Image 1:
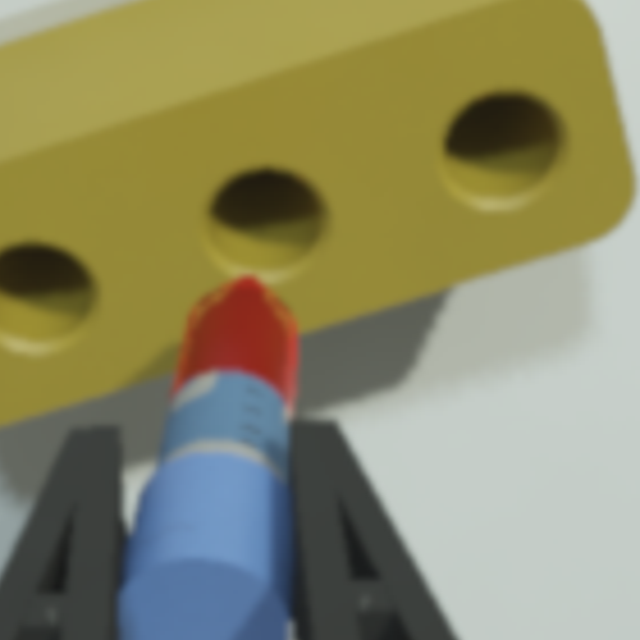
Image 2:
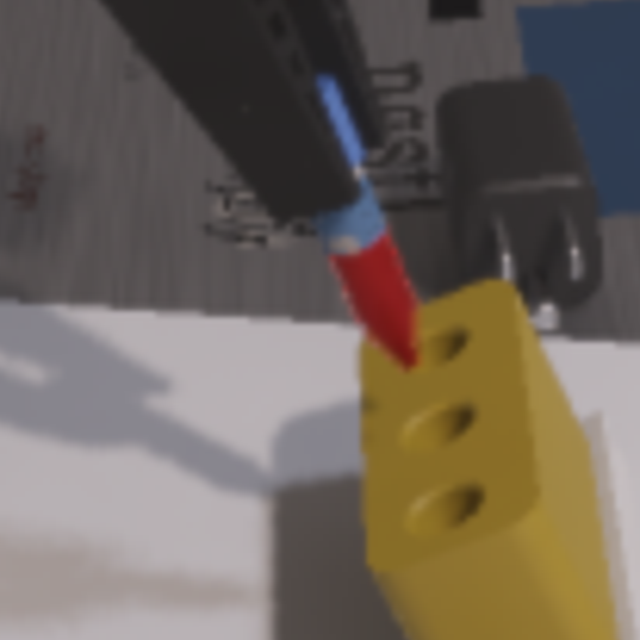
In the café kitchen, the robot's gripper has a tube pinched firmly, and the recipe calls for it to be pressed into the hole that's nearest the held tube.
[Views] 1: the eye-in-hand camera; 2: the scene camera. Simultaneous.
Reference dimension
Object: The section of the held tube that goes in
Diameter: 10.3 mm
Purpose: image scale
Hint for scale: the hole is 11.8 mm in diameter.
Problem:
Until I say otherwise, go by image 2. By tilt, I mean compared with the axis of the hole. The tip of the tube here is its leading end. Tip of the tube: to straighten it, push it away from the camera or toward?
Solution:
Away

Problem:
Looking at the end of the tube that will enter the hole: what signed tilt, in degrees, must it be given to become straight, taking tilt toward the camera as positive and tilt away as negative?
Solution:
-5°

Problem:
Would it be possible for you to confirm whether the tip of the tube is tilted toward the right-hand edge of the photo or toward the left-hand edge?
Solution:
It is tilted toward the left-hand edge.

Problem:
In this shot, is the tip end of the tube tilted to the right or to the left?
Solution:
It's tilted to the left.

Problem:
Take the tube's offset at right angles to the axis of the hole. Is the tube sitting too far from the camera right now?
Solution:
Yes
